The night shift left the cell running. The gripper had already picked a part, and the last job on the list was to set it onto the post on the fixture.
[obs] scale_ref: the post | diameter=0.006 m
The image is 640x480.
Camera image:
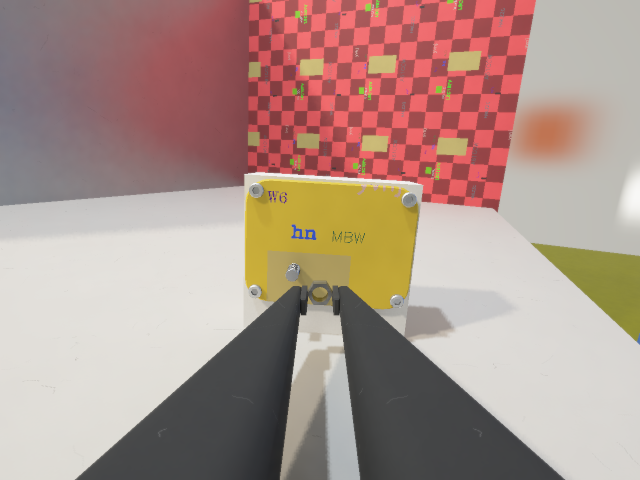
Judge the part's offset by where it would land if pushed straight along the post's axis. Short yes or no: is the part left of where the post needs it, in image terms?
No
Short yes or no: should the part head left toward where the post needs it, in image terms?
Yes
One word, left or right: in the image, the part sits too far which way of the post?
right
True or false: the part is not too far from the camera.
False
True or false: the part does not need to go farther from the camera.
True
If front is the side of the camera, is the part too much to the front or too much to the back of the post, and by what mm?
Too much to the back, 3 mm.
